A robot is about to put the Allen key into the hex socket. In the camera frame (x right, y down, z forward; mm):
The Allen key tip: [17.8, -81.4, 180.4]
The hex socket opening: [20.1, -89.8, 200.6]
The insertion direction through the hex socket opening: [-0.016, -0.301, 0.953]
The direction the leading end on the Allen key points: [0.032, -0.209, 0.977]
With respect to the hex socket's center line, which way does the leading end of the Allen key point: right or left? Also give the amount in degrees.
3 deg right
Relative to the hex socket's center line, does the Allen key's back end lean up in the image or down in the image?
up
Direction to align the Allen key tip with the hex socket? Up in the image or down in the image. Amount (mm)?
2 mm up
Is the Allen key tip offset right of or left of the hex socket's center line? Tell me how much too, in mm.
3 mm left
